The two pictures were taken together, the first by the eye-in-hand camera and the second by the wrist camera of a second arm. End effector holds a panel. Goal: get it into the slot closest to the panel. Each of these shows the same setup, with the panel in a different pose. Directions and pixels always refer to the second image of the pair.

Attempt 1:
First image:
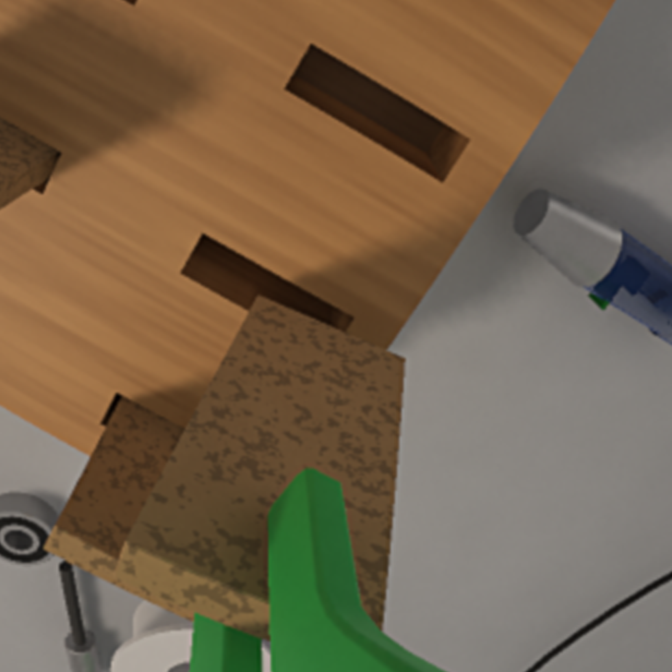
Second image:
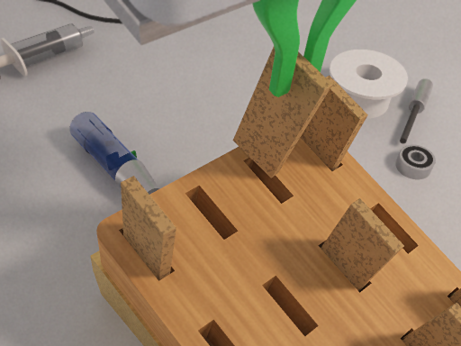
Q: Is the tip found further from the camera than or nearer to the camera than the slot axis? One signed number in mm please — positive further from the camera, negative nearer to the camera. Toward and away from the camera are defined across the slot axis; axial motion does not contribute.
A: 6.5

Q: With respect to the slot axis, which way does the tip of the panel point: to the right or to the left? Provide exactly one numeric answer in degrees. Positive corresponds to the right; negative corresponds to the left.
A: -6.0

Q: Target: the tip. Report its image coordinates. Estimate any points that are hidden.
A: (255, 156)

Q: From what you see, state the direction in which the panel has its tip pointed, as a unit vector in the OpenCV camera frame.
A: [-0.32, 0.38, 0.87]

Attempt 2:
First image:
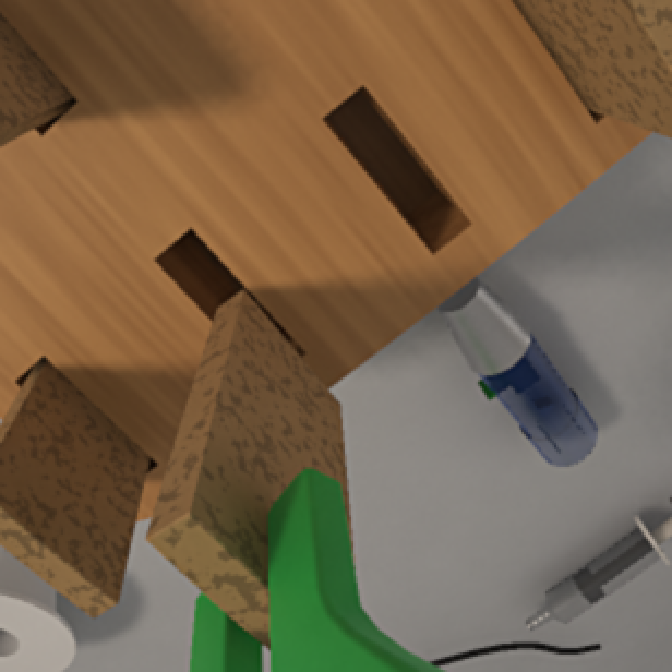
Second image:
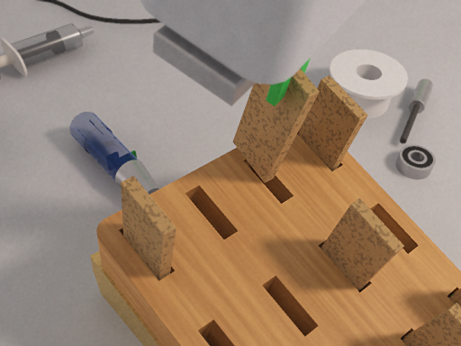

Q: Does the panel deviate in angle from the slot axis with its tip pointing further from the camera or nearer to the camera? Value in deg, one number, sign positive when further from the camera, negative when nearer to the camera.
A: 0.9

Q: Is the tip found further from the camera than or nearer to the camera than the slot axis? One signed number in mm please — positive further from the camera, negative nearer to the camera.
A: 5.4

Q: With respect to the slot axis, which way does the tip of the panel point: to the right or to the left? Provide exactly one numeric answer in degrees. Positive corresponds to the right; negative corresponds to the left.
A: -3.6

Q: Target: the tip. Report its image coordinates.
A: (252, 160)

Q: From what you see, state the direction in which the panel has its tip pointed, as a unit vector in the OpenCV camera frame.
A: [-0.27, 0.38, 0.89]
